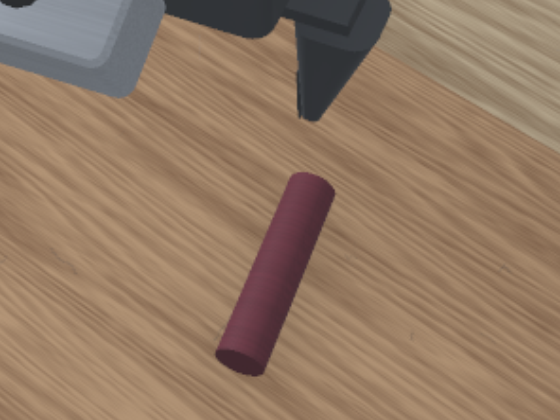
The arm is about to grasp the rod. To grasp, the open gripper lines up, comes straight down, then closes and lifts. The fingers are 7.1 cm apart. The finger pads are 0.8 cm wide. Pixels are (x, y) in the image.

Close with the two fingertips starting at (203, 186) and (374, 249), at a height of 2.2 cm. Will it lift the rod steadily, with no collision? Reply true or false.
false
